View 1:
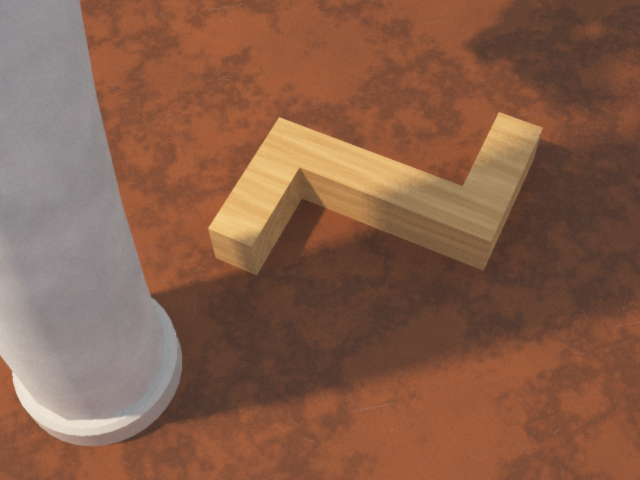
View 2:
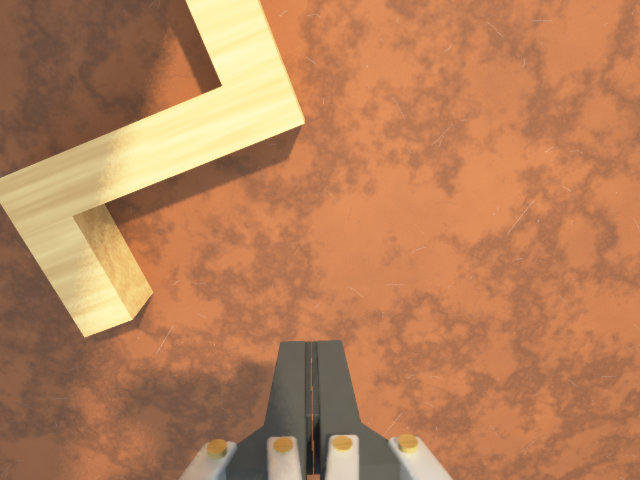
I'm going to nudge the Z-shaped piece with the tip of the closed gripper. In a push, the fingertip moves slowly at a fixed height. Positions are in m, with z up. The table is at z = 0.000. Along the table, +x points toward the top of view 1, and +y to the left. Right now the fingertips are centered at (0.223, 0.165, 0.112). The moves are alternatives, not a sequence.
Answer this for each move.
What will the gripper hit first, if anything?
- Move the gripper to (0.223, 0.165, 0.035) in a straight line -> Nothing
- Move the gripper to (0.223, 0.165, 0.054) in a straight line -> Nothing
